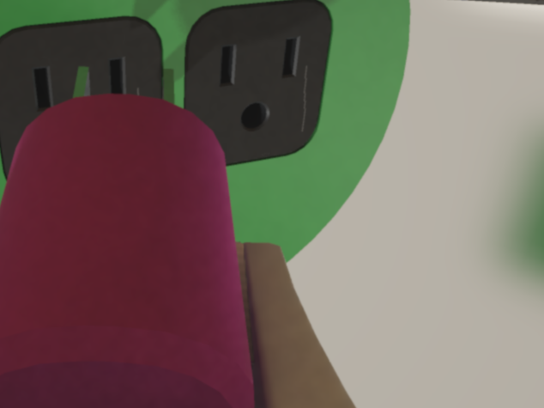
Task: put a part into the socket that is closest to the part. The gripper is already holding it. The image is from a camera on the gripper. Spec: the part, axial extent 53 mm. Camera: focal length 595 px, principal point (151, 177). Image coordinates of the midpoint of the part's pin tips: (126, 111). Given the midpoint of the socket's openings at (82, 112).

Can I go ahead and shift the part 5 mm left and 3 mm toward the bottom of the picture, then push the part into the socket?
Not yet. Swing the part's tail end 18 degrees right and 12 degrees toward the top of the picture, pivoting on its tip. Then make that move, and guide it straight in.

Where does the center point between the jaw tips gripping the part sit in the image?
(118, 246)

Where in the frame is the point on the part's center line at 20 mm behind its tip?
(120, 199)

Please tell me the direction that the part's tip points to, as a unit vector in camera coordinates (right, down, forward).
[0.01, -0.67, 0.74]

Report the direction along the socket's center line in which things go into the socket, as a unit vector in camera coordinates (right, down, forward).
[-0.31, -0.49, 0.82]

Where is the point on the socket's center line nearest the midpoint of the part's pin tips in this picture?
(94, 134)

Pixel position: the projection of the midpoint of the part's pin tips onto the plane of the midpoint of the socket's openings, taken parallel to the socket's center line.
(112, 91)
